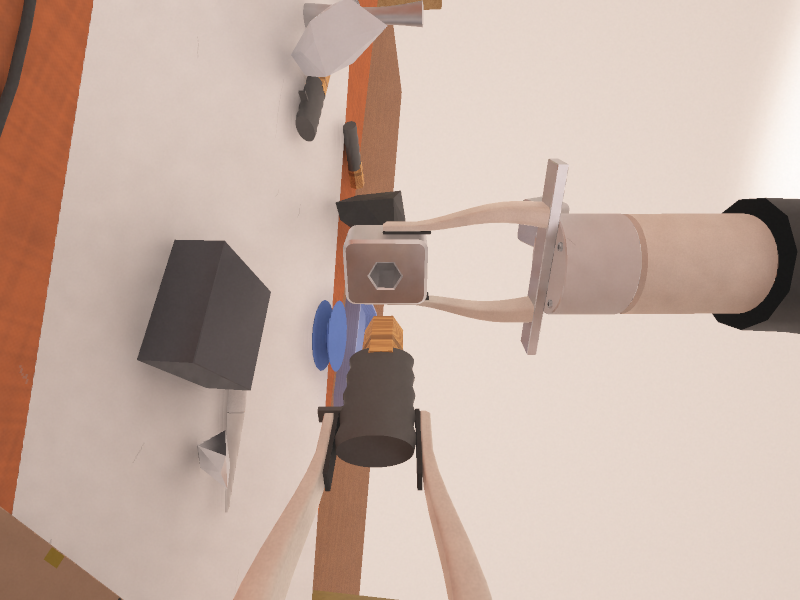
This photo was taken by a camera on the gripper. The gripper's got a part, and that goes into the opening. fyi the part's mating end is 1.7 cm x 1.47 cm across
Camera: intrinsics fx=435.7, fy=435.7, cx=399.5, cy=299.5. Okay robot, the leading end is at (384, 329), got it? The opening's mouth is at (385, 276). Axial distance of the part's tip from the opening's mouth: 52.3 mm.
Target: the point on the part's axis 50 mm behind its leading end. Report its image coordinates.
(378, 405)
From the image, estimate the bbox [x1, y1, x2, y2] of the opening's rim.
[370, 263, 400, 288]
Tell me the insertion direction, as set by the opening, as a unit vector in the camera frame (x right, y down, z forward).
[0.01, -0.46, 0.89]
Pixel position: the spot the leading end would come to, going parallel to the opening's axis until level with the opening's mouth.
(387, 279)
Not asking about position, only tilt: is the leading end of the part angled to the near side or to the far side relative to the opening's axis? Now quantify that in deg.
0°
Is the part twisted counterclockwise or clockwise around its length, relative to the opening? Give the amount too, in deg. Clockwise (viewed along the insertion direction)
counterclockwise, 1°
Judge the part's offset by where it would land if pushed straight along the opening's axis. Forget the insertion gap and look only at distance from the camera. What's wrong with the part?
Too far from the camera.
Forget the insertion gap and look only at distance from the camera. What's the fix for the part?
Move it toward the camera.
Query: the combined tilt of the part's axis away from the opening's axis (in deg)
0°
